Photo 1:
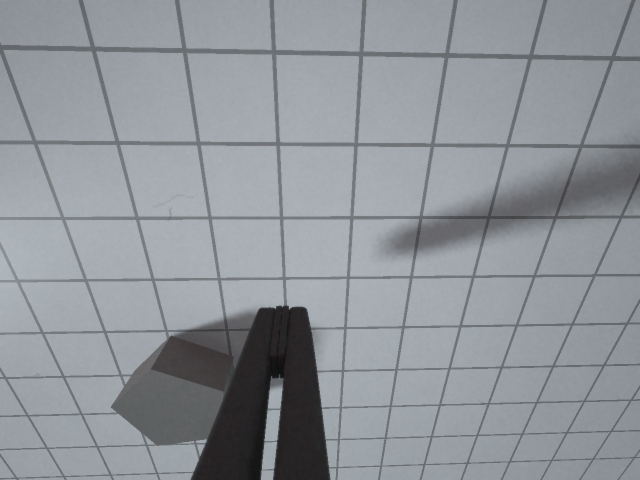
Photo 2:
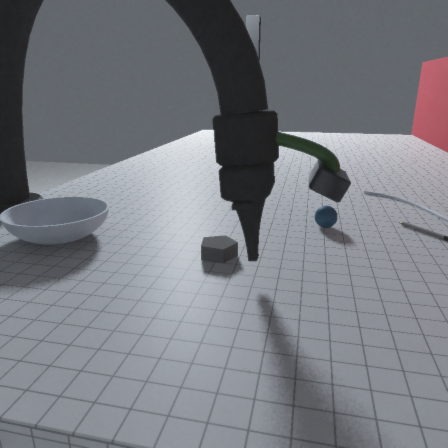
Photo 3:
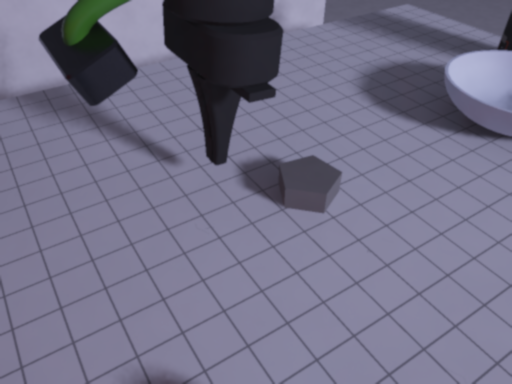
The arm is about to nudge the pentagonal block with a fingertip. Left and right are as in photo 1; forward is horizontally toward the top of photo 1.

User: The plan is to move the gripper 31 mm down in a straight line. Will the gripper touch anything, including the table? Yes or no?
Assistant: Yes
